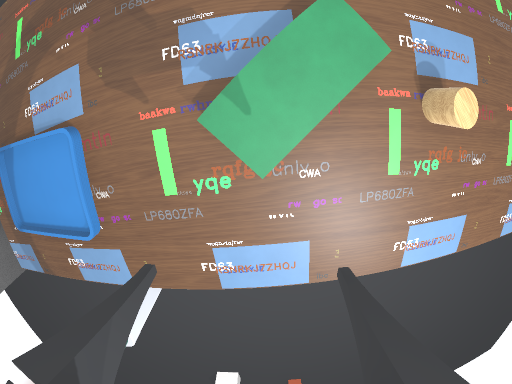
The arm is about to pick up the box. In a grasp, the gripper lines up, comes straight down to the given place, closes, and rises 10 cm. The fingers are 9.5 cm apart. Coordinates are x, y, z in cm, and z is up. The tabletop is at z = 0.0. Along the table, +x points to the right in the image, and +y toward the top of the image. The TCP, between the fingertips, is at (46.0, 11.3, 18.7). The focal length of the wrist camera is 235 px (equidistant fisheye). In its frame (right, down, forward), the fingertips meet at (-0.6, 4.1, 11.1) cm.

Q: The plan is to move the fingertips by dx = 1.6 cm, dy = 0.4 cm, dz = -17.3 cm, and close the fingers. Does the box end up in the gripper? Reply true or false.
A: false

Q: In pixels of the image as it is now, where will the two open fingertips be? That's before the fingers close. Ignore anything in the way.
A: (228, 173) and (309, 173)

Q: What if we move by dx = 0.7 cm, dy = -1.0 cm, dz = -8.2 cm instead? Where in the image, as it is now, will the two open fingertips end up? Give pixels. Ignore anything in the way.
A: (204, 218) and (317, 218)

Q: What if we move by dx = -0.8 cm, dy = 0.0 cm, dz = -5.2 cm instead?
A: (173, 223) and (306, 224)

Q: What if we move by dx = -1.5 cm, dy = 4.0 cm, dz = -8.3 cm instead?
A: (173, 160) and (293, 158)

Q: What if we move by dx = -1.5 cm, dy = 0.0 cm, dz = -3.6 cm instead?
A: (156, 233) and (299, 236)
